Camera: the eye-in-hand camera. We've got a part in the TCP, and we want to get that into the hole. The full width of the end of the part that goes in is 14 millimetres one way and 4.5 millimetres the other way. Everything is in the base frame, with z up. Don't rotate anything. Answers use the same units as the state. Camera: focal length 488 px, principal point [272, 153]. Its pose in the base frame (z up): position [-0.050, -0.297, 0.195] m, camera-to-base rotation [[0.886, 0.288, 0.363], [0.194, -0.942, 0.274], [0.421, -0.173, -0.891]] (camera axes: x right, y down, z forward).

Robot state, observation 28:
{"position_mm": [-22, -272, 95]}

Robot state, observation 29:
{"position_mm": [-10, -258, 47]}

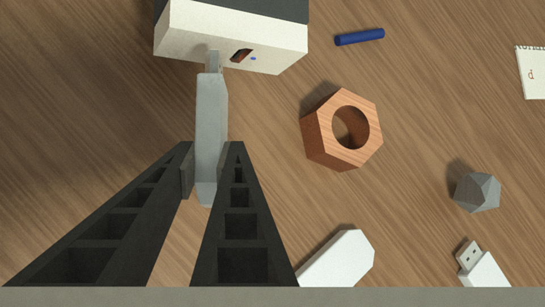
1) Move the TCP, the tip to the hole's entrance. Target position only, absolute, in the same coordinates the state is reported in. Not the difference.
[1, -249, 38]
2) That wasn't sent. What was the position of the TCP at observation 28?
[-22, -272, 95]
